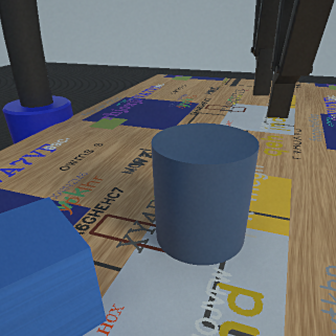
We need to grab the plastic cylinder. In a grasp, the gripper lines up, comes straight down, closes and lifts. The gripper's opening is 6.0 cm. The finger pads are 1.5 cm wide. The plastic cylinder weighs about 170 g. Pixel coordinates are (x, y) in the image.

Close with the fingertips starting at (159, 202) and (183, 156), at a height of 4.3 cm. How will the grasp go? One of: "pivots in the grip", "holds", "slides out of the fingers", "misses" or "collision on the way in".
holds
